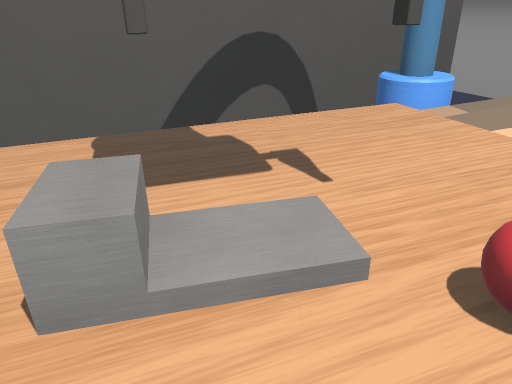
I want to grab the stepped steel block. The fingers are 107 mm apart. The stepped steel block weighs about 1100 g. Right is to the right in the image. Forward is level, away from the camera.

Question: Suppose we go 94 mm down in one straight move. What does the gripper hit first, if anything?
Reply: The stepped steel block
